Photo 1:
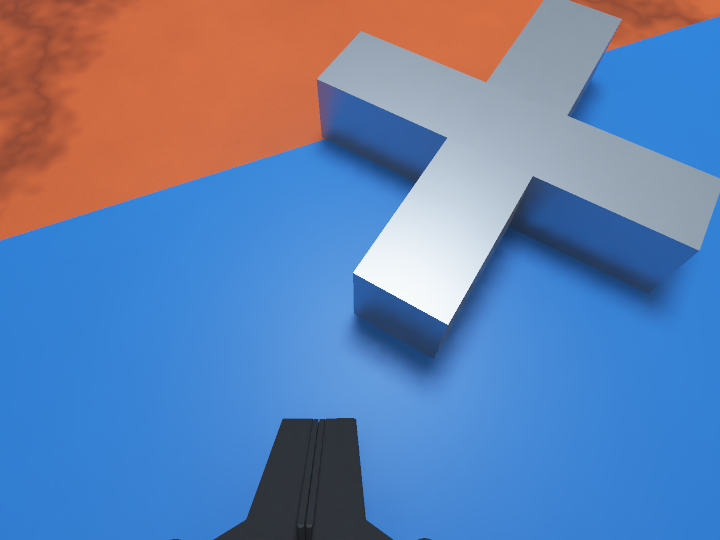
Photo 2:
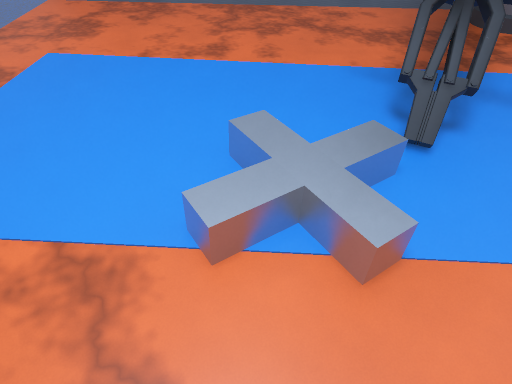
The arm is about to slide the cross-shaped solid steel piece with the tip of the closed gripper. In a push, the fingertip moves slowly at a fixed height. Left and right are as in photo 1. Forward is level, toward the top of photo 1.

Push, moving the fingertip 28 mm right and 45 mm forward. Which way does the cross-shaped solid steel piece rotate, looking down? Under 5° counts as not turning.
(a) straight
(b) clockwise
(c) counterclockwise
a

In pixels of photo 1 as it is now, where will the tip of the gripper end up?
[418, 281]

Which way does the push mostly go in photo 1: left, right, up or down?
up

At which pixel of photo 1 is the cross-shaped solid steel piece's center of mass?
[497, 155]

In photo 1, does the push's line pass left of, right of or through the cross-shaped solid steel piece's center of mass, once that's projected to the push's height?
Through it
